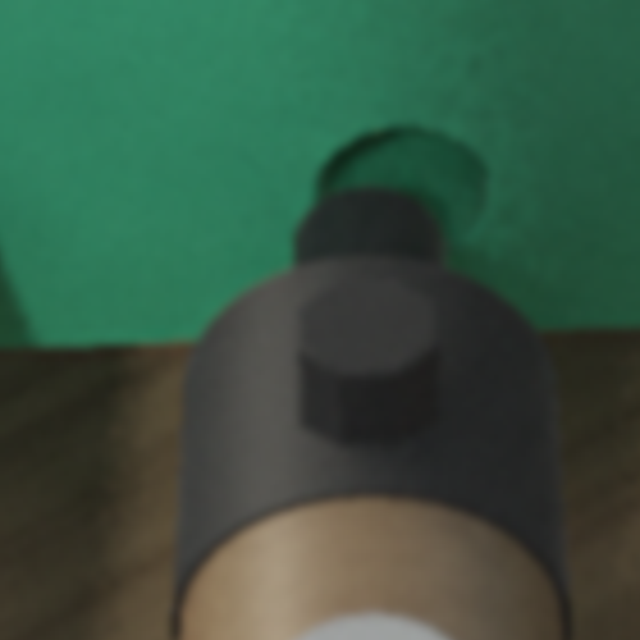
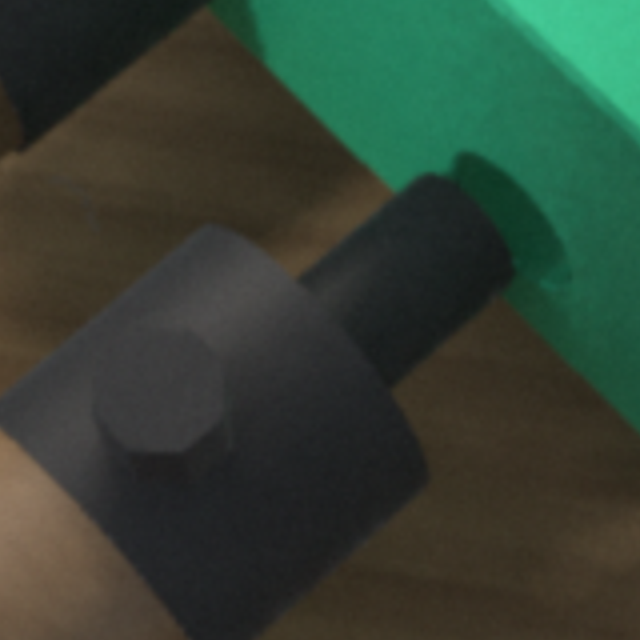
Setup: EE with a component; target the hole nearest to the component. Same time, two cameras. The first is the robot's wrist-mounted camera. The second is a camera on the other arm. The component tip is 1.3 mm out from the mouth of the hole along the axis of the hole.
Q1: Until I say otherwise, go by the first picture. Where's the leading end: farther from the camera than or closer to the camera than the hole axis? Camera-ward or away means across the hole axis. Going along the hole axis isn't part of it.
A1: farther
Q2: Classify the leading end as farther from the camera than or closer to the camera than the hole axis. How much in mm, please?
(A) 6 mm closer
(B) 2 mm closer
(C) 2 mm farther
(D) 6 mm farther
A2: C
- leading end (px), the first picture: (368,241)
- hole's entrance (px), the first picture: (403,197)
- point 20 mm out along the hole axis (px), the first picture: (408,453)
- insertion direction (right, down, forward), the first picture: [0.00, -0.72, 0.70]
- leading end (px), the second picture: (467,227)
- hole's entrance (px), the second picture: (509,221)
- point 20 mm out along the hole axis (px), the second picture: (251,445)
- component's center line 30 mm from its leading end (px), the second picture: (79,562)
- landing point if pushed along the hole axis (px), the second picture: (483,213)
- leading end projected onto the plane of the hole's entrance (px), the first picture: (368,226)
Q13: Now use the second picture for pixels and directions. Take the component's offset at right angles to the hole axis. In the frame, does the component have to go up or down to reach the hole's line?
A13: It has to go down in the frame.
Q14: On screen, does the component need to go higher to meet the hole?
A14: No
